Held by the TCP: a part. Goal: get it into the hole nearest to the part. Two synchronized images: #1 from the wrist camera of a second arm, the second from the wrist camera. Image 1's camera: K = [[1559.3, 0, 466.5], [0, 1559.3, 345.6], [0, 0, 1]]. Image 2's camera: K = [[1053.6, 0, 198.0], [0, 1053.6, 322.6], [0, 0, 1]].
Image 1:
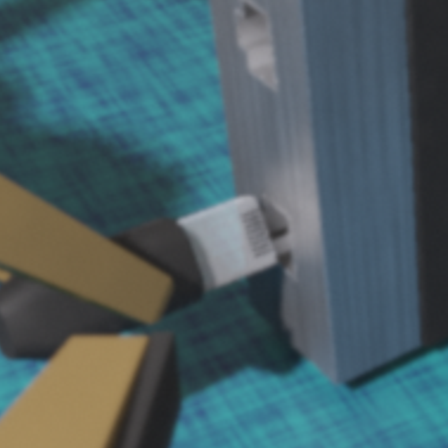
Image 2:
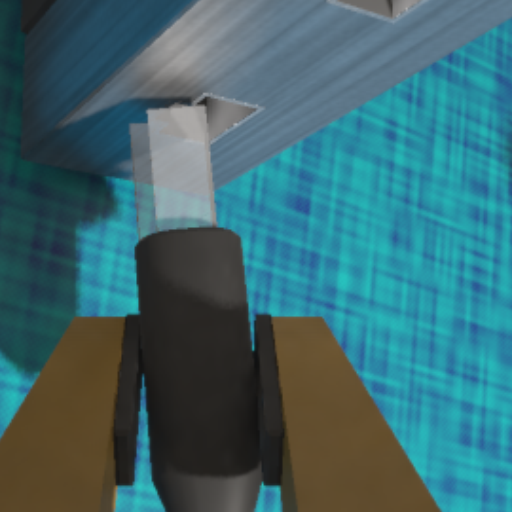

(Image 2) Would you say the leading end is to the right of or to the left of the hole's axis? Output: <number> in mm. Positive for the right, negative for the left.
-3
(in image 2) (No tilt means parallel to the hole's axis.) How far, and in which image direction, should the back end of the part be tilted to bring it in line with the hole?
5° to the left
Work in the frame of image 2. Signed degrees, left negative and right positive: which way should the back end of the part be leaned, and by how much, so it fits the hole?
-5°
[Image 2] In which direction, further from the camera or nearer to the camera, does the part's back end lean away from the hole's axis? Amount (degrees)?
2 degrees nearer
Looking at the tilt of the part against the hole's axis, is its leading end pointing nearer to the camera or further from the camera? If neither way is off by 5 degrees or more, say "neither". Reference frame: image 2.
neither
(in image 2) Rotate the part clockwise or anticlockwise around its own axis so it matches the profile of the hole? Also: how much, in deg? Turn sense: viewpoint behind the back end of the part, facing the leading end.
30 degrees clockwise
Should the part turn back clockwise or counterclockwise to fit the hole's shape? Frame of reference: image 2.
clockwise
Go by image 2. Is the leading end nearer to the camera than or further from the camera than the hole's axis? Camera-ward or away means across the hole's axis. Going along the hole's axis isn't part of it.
Nearer
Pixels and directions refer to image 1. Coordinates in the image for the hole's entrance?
(280, 237)
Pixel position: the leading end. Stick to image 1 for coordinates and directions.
(257, 229)
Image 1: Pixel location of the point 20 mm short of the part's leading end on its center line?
(154, 270)
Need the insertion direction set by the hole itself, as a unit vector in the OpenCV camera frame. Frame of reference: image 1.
[0.80, -0.39, 0.46]
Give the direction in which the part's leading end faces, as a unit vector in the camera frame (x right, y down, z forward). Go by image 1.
[0.76, -0.37, 0.54]
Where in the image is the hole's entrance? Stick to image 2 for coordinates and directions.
(206, 120)
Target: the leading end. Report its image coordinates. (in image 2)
(177, 128)
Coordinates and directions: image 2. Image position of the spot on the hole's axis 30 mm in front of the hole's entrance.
(206, 365)
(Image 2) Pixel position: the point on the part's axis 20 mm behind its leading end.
(191, 290)
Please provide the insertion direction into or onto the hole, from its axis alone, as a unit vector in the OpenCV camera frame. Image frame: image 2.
[0.00, -0.98, 0.22]
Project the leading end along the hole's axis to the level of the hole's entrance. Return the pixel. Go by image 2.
(177, 112)
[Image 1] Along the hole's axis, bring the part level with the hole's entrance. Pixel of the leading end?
(267, 225)
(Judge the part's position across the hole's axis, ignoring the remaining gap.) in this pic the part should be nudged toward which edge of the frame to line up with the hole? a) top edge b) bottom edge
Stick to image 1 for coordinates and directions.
b
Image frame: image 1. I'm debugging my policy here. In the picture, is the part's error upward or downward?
Upward
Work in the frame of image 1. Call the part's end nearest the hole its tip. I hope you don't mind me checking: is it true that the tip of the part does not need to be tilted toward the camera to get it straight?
No
